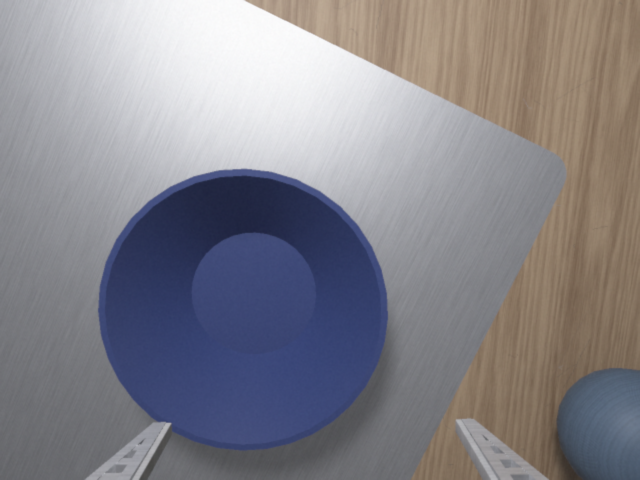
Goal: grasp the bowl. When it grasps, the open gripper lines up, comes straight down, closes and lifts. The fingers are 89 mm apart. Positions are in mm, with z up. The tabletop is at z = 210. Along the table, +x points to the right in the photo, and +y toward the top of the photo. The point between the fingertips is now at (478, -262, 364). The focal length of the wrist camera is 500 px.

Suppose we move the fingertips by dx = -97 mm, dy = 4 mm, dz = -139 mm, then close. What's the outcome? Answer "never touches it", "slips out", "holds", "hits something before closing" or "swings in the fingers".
swings in the fingers

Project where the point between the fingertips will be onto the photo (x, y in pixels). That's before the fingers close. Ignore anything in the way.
(147, 304)
